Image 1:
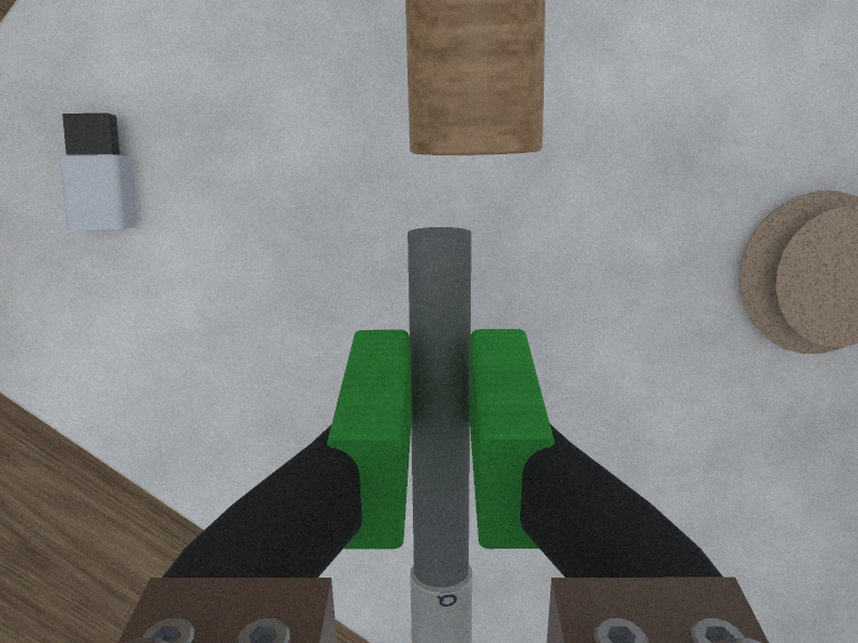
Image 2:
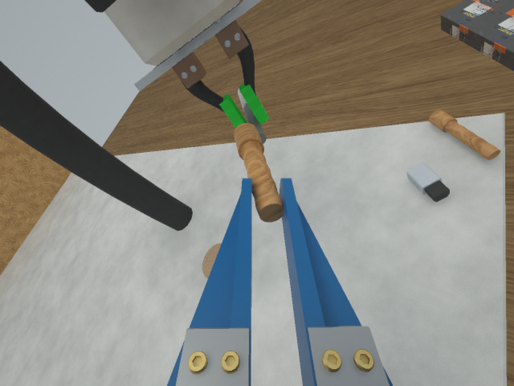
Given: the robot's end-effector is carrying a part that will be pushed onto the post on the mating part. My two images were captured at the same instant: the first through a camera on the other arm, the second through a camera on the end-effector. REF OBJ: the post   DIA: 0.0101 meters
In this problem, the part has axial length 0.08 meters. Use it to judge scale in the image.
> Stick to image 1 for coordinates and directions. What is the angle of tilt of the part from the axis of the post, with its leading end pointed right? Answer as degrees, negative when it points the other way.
1
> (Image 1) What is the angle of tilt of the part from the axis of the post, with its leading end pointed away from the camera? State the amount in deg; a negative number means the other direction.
-1
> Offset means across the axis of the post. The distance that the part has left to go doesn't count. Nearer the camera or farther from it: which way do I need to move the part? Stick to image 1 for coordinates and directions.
Farther from it.
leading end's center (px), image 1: (475, 151)
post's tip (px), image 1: (439, 232)
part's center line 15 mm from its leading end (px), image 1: (475, 27)
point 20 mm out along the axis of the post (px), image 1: (438, 100)
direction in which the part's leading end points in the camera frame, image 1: [0.02, 0.96, 0.28]
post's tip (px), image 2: (260, 139)
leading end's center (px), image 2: (245, 134)
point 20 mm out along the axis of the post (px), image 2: (264, 152)
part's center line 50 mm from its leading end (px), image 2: (259, 175)
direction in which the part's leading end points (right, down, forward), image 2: [-0.19, -0.64, 0.74]
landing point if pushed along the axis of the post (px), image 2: (243, 125)
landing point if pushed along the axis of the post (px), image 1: (474, 254)
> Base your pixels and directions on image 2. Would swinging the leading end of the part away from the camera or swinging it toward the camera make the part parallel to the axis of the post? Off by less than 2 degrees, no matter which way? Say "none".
none
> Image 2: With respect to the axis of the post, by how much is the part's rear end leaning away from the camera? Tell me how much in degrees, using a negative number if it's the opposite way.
1
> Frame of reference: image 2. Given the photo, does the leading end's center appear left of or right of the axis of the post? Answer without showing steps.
left
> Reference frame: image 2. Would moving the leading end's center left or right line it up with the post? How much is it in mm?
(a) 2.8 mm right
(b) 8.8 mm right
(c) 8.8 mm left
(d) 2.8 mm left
b
